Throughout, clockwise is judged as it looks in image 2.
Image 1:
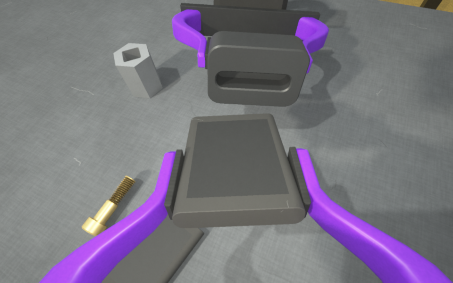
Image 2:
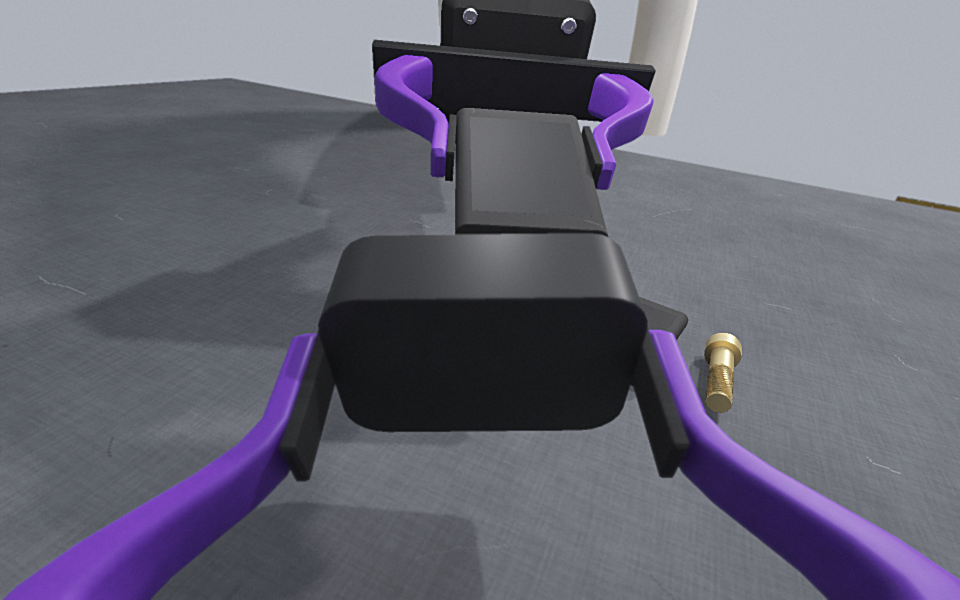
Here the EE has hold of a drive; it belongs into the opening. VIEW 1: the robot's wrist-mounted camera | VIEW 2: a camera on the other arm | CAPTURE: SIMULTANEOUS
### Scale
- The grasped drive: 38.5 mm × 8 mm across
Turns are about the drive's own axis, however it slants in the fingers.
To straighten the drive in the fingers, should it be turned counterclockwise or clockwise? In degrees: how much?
Counterclockwise, 0.1 deg

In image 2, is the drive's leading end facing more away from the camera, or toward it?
Toward
